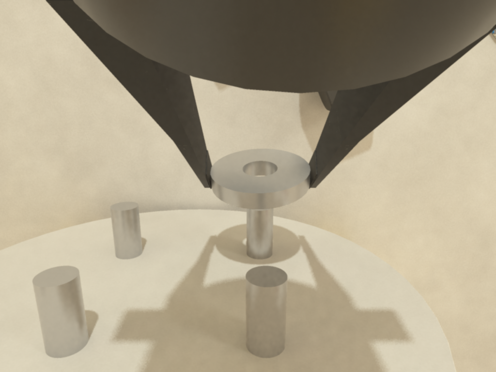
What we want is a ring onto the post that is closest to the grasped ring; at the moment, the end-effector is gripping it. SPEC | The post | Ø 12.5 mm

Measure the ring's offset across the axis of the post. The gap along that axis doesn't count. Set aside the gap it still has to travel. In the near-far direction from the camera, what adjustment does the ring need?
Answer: Move it farther from the camera.

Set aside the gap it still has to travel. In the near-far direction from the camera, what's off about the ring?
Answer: It's too near the camera.

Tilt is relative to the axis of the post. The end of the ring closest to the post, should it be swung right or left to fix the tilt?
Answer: It should be swung left.

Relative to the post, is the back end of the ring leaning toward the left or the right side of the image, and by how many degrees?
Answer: Toward the left side, 2.1 degrees

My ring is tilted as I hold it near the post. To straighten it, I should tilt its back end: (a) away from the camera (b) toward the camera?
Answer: a

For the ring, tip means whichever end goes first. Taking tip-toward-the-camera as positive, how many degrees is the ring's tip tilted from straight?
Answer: -12.8 degrees

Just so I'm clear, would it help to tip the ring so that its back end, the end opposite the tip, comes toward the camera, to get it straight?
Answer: No
